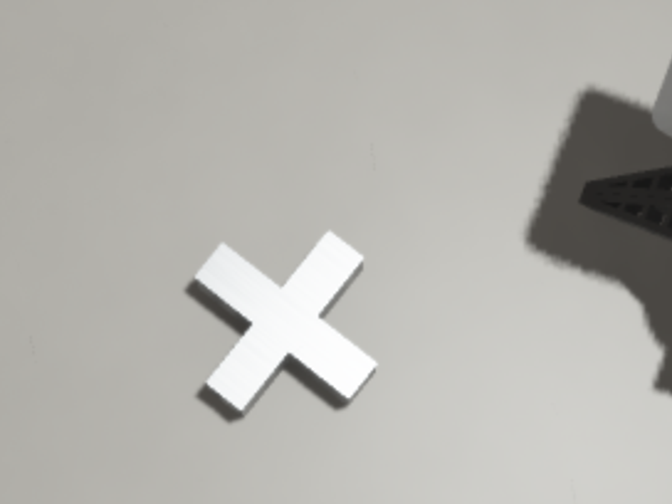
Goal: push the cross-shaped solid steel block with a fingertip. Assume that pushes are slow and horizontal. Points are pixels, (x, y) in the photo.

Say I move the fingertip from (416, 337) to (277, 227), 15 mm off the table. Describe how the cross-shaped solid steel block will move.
It slides, and turns counterclockwise by about 45° (seen from above).
